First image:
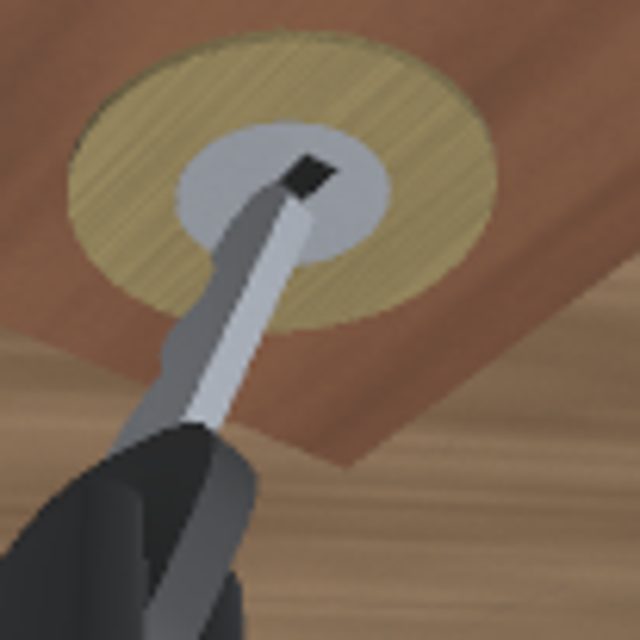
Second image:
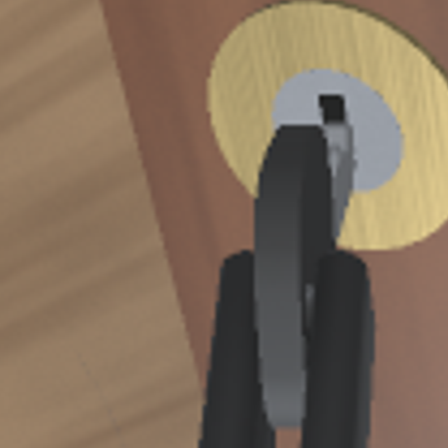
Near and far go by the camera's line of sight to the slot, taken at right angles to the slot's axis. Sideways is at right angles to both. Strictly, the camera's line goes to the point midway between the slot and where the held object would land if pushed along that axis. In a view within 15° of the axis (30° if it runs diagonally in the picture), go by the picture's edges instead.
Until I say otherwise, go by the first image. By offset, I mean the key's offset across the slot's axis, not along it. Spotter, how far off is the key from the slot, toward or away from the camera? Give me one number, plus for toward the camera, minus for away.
+0.8 mm

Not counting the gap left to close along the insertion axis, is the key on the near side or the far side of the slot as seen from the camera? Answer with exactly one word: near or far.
near

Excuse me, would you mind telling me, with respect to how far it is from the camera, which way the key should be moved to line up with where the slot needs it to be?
Farther from the camera

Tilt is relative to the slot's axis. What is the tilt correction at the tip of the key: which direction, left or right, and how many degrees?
Left, 22°

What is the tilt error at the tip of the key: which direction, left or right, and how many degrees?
Right, 22°

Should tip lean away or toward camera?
toward
